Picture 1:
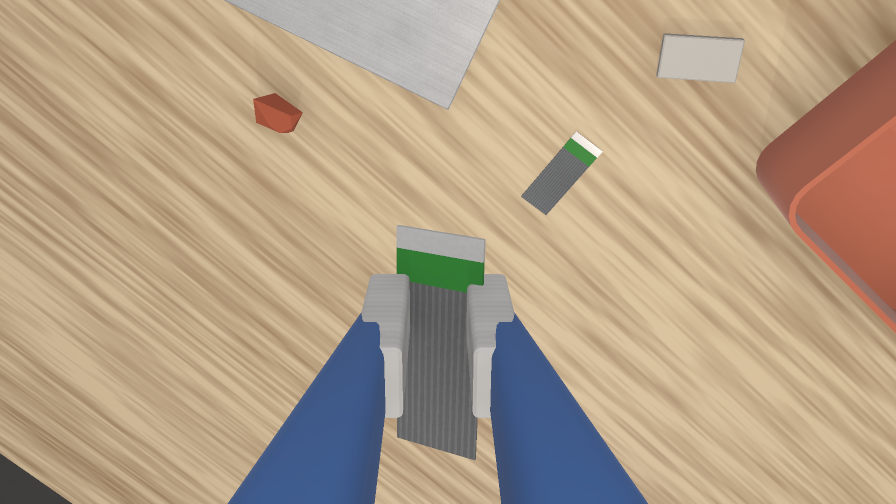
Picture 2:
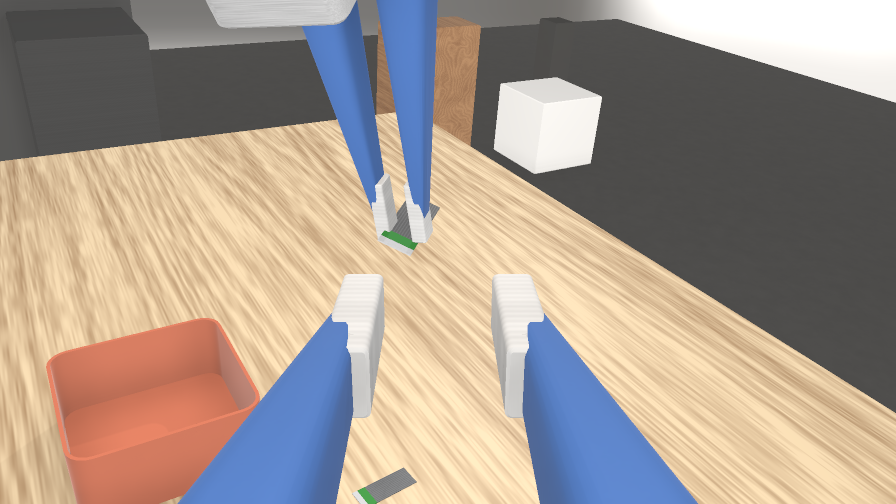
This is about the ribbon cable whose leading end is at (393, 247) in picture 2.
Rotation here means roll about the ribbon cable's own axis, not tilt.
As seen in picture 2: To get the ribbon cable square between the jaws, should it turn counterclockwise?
yes
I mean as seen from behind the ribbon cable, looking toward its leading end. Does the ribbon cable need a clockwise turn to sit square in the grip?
yes
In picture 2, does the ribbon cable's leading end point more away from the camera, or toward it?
toward
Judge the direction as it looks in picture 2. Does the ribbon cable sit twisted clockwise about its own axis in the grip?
yes
